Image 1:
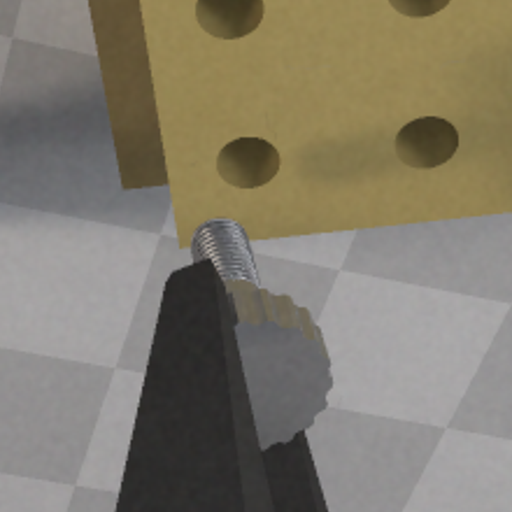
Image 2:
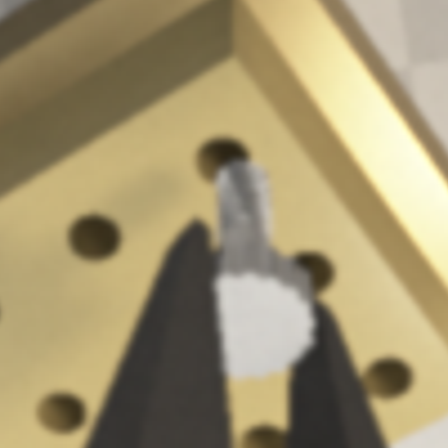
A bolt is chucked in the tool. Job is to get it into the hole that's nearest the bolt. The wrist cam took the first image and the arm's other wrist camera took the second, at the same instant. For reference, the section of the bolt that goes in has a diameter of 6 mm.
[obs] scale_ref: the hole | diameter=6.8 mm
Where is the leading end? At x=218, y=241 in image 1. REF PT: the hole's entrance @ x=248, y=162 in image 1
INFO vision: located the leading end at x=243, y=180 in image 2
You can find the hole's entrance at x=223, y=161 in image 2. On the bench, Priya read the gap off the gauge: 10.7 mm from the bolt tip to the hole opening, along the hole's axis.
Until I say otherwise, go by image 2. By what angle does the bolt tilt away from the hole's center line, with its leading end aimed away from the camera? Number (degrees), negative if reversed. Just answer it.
-9
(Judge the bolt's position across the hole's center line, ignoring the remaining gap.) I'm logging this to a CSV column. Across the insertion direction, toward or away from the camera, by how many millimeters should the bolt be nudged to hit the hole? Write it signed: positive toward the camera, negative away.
-3.2
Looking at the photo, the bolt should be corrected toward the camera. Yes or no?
No
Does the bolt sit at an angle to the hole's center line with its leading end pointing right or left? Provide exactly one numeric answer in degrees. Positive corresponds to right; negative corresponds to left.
+1
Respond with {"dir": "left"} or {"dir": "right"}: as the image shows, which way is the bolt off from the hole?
{"dir": "right"}
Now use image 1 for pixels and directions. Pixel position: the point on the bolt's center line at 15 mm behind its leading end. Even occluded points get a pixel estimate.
x=238, y=325
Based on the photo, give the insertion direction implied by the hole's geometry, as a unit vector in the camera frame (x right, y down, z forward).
[-0.03, -0.63, 0.78]
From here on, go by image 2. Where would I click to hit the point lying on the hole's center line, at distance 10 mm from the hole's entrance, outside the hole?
x=223, y=202
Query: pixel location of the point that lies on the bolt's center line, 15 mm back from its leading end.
x=243, y=266
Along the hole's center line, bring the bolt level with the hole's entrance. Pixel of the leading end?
x=242, y=137
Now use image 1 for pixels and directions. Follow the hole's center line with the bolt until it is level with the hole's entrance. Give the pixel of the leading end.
x=214, y=177
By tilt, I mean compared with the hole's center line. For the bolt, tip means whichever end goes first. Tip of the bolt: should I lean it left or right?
Right.
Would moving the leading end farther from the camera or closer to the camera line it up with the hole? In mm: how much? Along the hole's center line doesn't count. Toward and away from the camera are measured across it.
1.5 mm closer
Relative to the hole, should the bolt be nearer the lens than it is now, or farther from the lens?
Nearer
